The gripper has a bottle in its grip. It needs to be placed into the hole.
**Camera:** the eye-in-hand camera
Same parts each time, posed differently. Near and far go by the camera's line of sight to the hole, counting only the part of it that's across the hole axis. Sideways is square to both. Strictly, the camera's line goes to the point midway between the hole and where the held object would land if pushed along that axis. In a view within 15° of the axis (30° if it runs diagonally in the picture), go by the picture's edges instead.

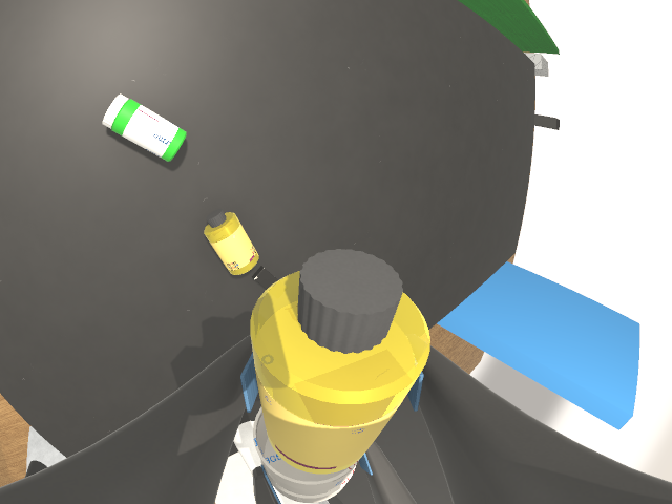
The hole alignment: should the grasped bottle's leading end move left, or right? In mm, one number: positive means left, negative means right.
+4.0

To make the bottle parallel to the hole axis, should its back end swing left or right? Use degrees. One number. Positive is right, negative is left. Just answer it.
-2

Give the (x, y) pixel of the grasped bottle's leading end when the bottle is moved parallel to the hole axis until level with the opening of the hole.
[319, 429]

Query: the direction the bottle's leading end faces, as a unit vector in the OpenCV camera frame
[-0.12, 0.81, 0.57]

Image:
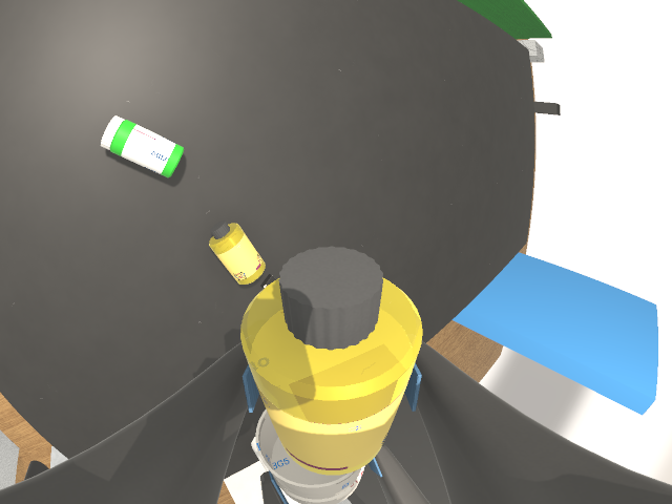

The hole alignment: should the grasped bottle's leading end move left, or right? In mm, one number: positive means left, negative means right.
+9.0

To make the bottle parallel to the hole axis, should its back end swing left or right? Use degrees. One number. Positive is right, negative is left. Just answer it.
0

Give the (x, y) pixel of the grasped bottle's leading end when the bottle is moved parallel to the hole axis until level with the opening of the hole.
[332, 430]

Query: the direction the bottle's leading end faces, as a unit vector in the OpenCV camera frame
[0.00, 0.83, 0.56]

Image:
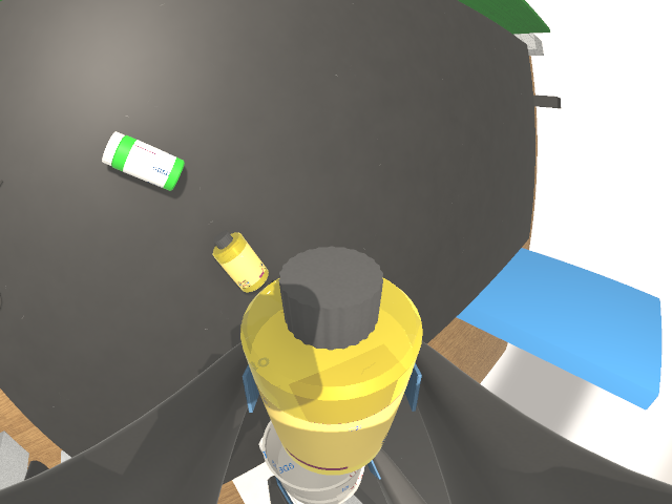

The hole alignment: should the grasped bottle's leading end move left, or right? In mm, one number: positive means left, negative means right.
+9.5

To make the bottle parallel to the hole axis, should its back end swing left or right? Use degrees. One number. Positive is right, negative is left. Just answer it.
-2

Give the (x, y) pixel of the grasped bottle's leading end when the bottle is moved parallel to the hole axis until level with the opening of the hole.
[333, 439]

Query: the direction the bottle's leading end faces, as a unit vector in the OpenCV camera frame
[0.00, 0.83, 0.56]

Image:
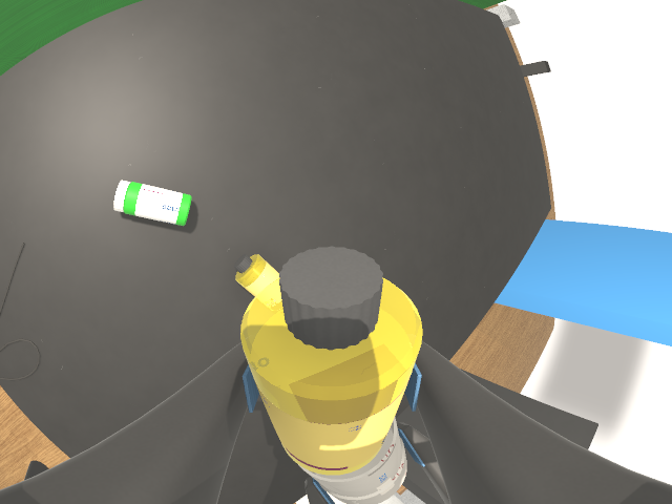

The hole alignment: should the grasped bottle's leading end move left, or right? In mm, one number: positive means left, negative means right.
-2.4

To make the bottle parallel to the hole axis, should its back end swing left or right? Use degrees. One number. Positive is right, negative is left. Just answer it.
-12

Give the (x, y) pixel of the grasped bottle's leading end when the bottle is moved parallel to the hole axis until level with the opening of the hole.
[337, 434]

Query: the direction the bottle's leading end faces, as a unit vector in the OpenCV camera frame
[0.00, 0.83, 0.56]

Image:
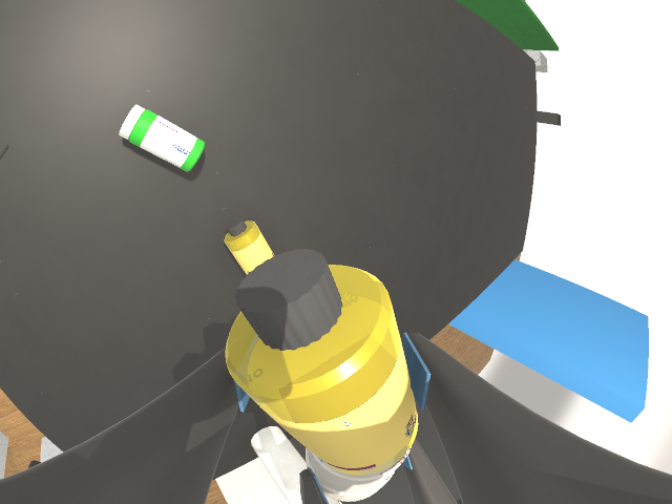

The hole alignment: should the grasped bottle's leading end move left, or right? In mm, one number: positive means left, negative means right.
+1.2

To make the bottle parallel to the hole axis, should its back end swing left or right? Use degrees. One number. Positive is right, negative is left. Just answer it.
+20

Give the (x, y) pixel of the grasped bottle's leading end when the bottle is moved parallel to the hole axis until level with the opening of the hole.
[361, 435]

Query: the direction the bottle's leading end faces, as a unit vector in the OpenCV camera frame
[0.31, 0.80, 0.52]

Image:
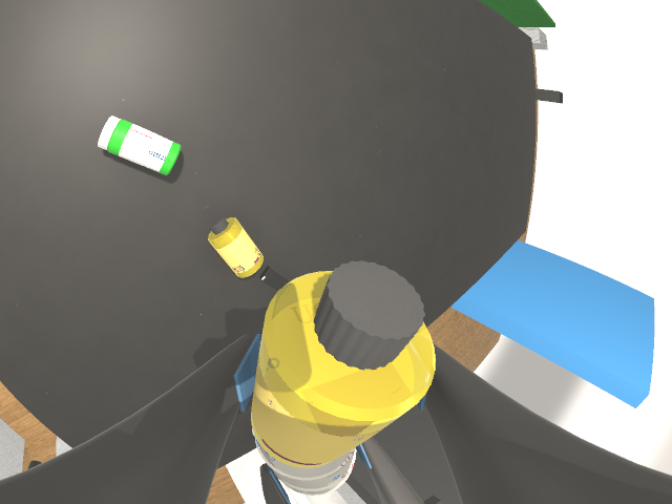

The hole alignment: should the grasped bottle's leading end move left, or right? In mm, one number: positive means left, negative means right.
+0.2

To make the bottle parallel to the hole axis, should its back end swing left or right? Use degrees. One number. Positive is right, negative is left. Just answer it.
-15

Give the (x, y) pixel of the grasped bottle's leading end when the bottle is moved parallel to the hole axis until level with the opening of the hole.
[305, 430]

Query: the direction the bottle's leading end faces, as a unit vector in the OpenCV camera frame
[-0.28, 0.74, 0.61]

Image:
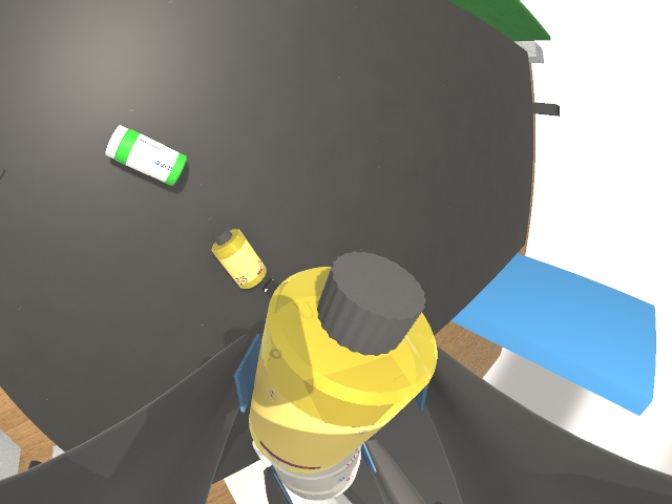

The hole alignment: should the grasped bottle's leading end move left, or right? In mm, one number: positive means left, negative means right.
-3.4

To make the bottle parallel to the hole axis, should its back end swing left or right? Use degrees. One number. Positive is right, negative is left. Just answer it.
-16

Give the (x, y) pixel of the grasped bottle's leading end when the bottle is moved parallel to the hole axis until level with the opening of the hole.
[305, 437]

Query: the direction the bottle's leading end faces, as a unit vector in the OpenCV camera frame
[-0.29, 0.79, 0.54]

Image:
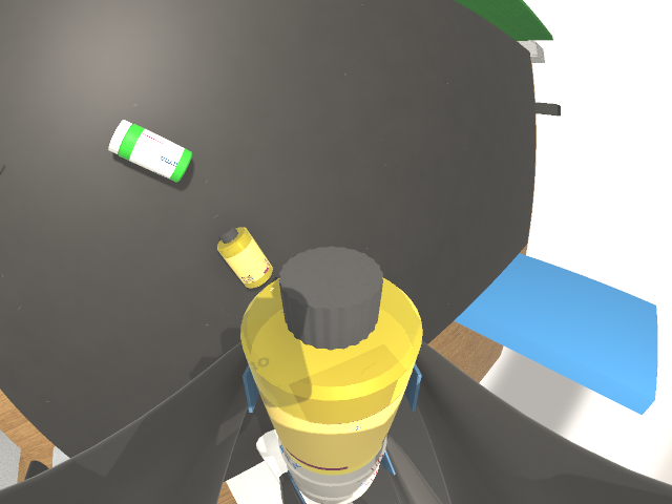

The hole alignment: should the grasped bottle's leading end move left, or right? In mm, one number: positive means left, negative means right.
0.0

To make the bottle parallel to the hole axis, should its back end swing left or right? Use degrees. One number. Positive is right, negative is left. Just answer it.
0

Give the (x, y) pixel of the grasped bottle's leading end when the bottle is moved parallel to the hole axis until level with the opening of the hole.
[332, 435]

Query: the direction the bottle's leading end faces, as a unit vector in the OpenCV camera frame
[0.00, 0.83, 0.56]
